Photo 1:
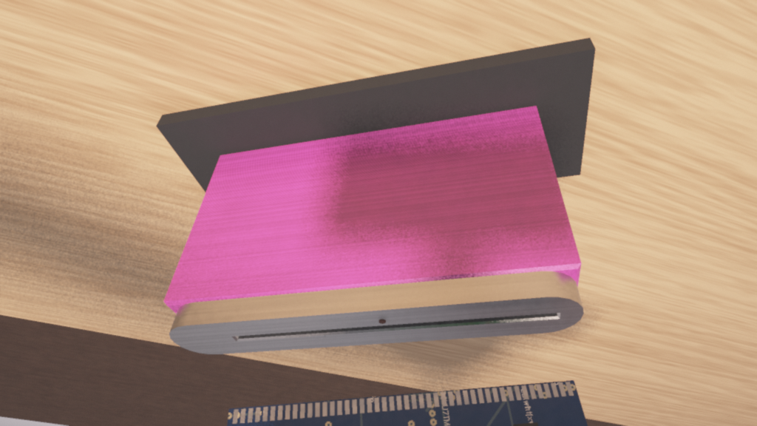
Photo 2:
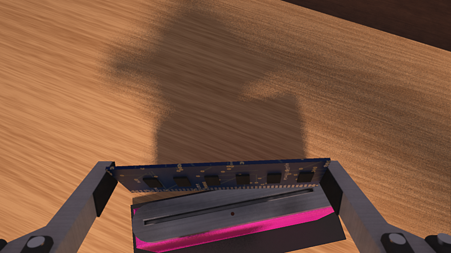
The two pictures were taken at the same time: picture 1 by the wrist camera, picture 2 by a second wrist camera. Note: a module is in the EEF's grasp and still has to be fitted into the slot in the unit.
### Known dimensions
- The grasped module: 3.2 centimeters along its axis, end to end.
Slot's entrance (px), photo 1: (385, 328)
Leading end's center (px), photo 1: (401, 394)
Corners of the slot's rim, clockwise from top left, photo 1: (239, 336), (551, 314), (551, 318), (242, 340)
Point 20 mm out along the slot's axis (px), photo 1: (383, 399)
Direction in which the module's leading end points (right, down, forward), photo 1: [-0.07, -0.81, 0.59]
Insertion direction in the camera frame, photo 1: [0.04, -0.76, 0.65]
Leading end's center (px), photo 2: (222, 188)
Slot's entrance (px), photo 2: (230, 205)
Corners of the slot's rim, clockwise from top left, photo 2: (146, 219), (309, 187), (310, 191), (147, 224)
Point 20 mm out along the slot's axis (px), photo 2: (232, 198)
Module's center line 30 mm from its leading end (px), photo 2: (215, 165)
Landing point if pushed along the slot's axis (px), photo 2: (222, 195)
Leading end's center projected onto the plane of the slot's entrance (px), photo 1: (402, 337)

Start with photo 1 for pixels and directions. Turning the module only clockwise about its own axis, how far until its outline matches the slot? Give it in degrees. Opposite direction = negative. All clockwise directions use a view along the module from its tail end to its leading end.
-11

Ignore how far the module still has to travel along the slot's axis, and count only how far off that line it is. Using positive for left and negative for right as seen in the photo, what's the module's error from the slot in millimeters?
-5 mm

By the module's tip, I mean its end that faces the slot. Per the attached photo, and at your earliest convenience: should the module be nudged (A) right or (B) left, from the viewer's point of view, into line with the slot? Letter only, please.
B

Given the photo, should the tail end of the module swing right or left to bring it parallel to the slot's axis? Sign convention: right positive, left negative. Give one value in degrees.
-6

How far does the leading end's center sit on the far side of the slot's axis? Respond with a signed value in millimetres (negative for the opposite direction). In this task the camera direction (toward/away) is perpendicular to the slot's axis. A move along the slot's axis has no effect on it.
5

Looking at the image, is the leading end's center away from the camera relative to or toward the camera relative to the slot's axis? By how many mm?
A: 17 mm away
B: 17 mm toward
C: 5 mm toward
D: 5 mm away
D

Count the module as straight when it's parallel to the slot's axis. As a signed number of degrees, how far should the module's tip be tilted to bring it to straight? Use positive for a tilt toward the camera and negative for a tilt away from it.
-5°

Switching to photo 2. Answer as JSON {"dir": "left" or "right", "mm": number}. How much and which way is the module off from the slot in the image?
{"dir": "left", "mm": 5}

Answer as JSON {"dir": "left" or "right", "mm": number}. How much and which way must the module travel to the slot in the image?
{"dir": "right", "mm": 5}
